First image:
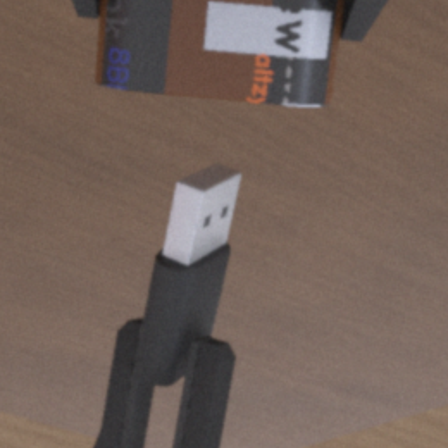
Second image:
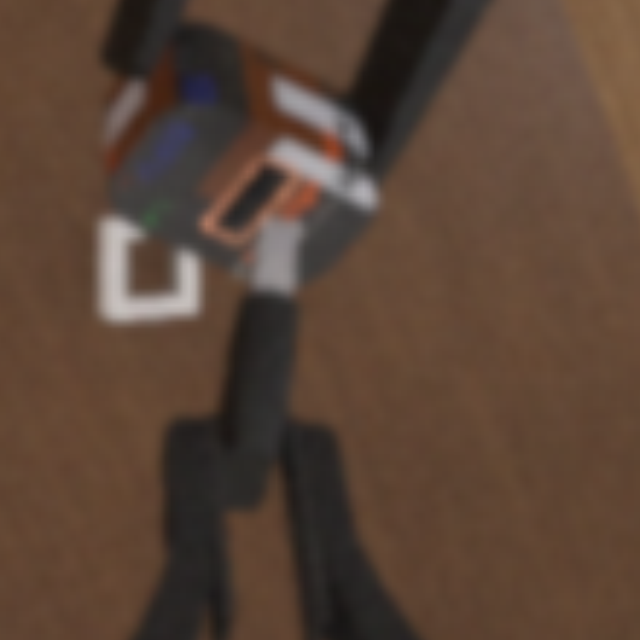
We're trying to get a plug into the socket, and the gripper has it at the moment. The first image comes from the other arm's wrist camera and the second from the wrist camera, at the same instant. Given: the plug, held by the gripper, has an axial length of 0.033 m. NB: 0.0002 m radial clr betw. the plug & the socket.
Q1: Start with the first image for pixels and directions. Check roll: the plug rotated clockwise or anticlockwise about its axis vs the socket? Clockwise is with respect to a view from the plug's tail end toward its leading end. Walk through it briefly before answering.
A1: Across its leading end, its midline runs from [197, 170] to [223, 180]
Matched to the socket, that would run from [195, 172] to [225, 178]
So it's rolled about 27° anticlockwise
=> anticlockwise
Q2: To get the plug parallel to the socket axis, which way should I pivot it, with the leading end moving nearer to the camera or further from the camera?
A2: further
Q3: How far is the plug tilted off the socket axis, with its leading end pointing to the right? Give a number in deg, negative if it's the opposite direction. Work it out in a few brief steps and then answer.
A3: Leading end at [210, 175]
30 mm back along its center line: [173, 351]
If it were straight, that would be at [190, 369]
The difference has a component of 19.7 px to the left
At about 6.51 px/mm, that's 19.7 / 6.51 = 3.0 mm
Its tail end leans asin(3.0 / 30) = 6° that way, so its leading end points to the right
=> 6
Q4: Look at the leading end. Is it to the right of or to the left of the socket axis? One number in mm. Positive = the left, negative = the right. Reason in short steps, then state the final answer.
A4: Leading end at [210, 175], socket at [216, 91]
Gap along the axis ≈ 11.9 mm
Pushed straight in, it lands at [218, 93]
Its miss has a component of 2.0 px to the right
Scale that way ≈ 6.98 px/mm
Offset = 2.0 / 6.98 = 0.3 mm
=> -0.3
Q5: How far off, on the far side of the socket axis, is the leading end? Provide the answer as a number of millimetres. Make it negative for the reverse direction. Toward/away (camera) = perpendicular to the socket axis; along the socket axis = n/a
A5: -2.3
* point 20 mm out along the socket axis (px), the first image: [203, 225]
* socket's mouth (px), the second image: [252, 199]
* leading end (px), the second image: [273, 252]
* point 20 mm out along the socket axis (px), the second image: [266, 310]
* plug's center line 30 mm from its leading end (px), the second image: [245, 458]
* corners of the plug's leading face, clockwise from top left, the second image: [262, 214], [300, 221], [284, 287], [248, 281]
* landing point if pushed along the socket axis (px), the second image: [264, 188]
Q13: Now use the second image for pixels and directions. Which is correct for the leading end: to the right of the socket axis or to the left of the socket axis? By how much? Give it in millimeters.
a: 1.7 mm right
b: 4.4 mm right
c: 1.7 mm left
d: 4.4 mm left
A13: a
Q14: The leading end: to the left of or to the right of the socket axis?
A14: right
